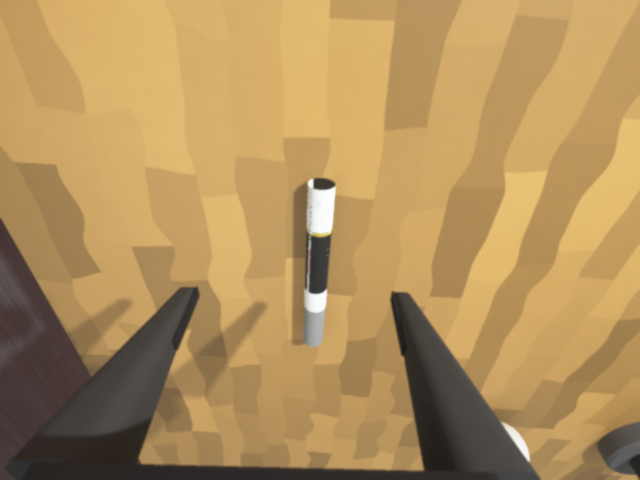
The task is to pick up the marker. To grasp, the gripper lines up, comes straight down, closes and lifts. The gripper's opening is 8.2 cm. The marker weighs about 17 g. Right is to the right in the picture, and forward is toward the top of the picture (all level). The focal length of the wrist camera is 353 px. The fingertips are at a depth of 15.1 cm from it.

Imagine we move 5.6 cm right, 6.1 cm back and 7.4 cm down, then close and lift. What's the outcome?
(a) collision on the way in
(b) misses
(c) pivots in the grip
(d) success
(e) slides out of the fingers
a
